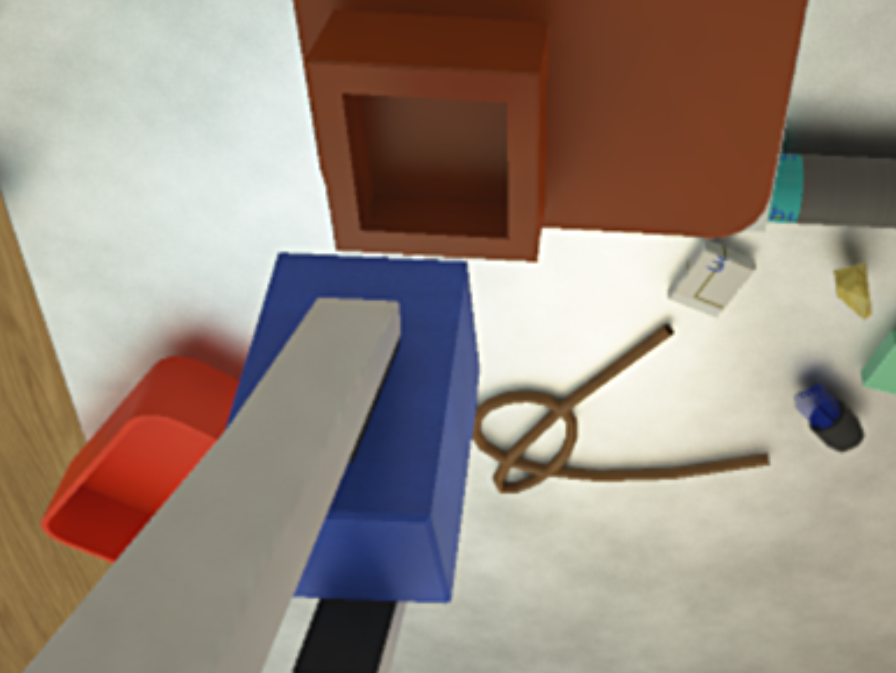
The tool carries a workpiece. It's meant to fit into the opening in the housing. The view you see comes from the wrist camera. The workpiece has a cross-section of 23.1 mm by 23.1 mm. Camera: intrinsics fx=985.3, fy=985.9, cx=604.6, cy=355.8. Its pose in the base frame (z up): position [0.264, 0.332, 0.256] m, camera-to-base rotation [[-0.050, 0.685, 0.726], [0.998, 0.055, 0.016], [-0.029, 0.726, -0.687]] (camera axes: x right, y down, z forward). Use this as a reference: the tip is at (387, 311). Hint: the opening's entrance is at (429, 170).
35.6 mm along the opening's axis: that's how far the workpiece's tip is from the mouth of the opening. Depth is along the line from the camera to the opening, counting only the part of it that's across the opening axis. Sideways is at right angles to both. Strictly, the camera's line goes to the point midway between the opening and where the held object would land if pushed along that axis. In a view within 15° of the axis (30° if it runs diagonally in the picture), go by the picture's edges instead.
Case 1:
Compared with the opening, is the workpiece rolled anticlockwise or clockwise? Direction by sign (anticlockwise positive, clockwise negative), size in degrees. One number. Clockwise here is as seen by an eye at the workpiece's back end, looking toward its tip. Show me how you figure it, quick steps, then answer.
Across its tip, its midline runs from (304, 307) to (470, 315)
Matched to the opening, that would run from (303, 306) to (470, 315)
So it's rolled about 1° anticlockwise
Answer: 1

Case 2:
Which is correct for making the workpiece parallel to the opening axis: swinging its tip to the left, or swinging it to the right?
right

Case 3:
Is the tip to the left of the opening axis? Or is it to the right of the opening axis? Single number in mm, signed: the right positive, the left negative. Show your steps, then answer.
Tip at (387, 311), opening at (429, 170)
Gap along the axis ≈ 35.6 mm
Pushed straight in, it lands at (430, 170)
Its miss has a component of 0.3 px to the right
Scale that way ≈ 6.46 px/mm
Offset = 0.3 / 6.46 = 0.0 mm
Answer: 0.0

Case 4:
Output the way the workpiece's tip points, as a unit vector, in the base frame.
[-0.14, -0.01, -0.99]

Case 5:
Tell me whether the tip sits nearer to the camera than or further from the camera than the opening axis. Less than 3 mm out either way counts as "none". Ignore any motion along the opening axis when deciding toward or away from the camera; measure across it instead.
none

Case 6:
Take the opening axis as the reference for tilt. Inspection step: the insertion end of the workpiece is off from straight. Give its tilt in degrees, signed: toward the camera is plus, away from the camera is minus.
12°

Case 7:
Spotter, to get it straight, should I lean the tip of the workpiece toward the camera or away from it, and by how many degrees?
Away from the camera, 12°

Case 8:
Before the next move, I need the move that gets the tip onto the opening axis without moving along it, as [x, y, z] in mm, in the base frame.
[-0.1, 0.0, 0.0]
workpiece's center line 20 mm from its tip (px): (361, 442)
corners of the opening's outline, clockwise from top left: (341, 93), (507, 103), (509, 239), (360, 230)
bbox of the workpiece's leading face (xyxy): [284, 251, 476, 362]
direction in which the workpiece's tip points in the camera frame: [0.03, -0.81, 0.58]
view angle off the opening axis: 33°
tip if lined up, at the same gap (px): (387, 310)
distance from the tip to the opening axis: 0.1 mm
